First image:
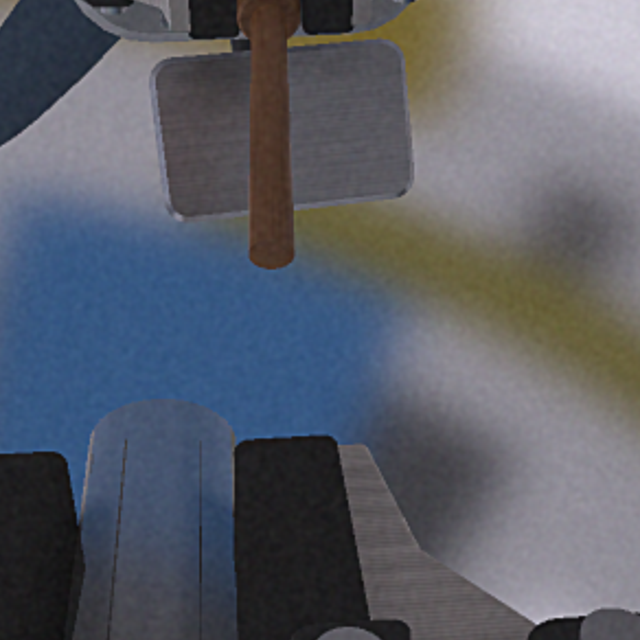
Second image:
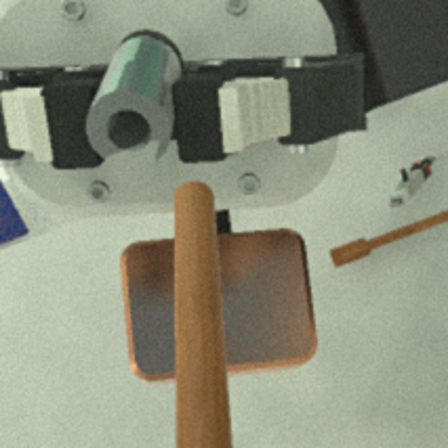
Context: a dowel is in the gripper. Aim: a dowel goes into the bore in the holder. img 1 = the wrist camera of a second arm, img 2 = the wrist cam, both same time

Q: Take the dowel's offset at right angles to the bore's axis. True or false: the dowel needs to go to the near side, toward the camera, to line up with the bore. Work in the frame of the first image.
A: False

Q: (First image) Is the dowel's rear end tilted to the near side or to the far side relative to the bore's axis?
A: Near side
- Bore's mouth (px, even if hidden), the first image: (163, 445)
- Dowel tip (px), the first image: (271, 254)
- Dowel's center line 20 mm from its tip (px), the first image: (270, 135)
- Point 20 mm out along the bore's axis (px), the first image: (171, 291)
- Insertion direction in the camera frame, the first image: [0.08, 0.65, -0.75]
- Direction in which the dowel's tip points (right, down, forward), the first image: [0.03, 0.75, -0.66]
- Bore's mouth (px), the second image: (128, 130)
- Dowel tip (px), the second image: (194, 197)
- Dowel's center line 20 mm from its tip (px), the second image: (198, 295)
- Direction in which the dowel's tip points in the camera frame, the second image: [-0.15, -0.66, 0.74]
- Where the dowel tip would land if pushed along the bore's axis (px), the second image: (200, 130)
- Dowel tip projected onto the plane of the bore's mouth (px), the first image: (287, 434)
